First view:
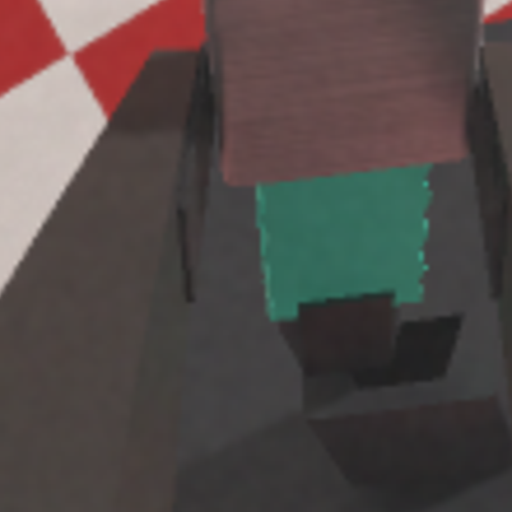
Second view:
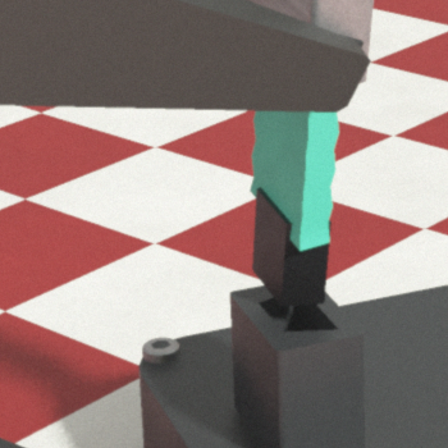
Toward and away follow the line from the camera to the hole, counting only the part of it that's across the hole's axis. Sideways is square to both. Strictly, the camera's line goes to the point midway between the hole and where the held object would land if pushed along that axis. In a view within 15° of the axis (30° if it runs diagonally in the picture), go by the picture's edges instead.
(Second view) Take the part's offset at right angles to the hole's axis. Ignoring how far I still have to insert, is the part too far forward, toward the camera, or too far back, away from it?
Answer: It's too far back.
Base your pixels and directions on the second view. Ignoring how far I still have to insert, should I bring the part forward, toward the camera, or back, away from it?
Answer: I should bring it forward.
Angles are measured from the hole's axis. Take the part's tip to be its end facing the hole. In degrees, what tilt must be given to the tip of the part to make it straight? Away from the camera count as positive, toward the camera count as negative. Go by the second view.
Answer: -13.9°
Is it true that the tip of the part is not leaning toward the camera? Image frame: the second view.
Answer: Yes
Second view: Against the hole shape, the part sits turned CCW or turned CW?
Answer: CCW
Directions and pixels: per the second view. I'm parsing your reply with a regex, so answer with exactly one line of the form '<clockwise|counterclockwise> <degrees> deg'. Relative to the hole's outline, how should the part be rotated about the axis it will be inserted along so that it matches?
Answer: clockwise 7.8 deg
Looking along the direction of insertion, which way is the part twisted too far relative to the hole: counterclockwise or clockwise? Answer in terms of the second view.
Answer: counterclockwise
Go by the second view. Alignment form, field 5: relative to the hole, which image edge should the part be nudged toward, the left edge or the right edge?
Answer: Right edge
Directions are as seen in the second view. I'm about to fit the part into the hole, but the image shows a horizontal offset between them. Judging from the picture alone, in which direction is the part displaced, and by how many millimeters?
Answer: Left, 1.6 mm.
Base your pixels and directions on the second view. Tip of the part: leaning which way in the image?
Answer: Left
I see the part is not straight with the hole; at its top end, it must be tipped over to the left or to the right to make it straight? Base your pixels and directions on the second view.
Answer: It must be tipped to the left.
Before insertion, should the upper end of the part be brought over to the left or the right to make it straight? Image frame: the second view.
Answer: left
